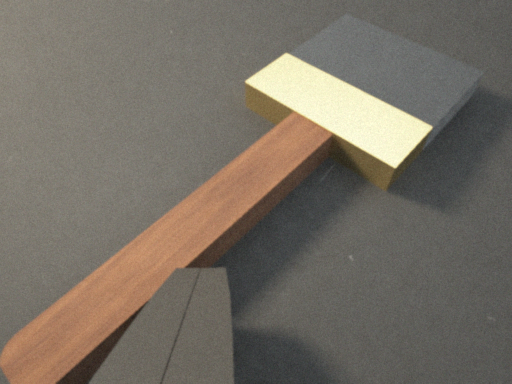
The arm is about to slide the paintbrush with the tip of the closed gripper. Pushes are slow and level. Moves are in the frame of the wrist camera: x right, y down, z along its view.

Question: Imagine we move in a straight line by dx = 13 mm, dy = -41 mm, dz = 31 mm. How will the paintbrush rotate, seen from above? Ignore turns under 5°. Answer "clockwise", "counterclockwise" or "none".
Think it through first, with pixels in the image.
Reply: The push goes from (202, 293) to (250, 156).
In the image, it goes mostly up.
The center of mass is at (315, 129). Projected to the push's height, it's at (316, 125).
The push's line passes left of the center of mass.
Pushing up, left of the center of mass, turns it clockwise.
Answer: clockwise
